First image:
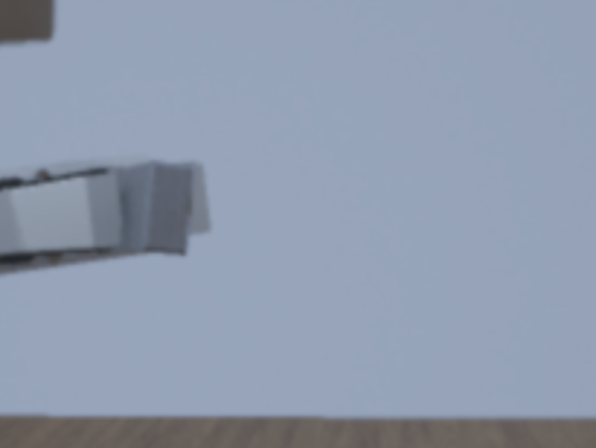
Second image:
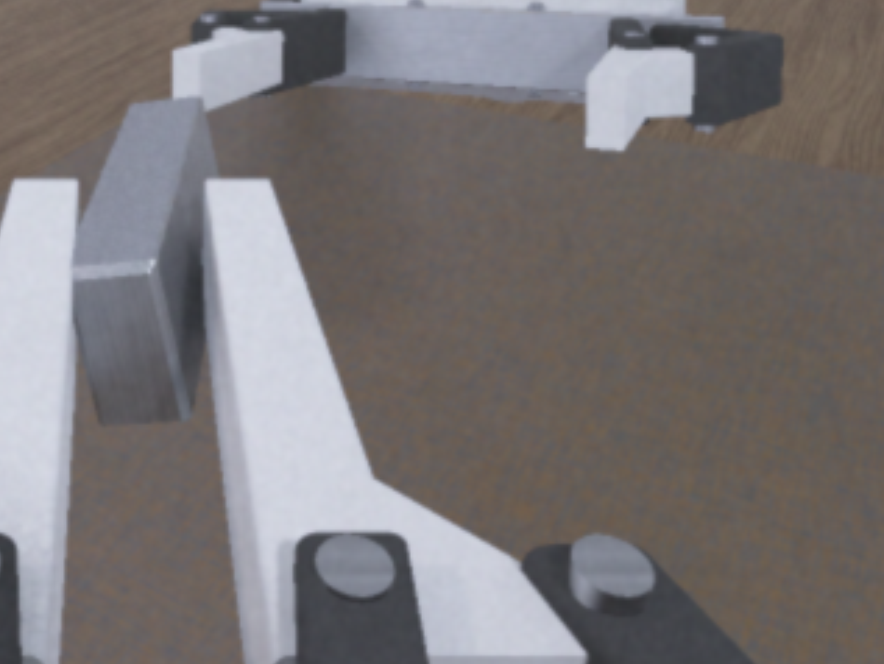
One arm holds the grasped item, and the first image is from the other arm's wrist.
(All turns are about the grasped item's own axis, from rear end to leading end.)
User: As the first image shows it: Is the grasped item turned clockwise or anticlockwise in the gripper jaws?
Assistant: Clockwise
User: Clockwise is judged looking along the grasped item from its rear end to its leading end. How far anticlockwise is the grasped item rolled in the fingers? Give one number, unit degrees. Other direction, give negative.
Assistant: 12
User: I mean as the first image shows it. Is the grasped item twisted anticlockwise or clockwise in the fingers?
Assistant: Clockwise
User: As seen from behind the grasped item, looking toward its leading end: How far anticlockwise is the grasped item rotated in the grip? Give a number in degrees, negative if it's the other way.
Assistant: 12
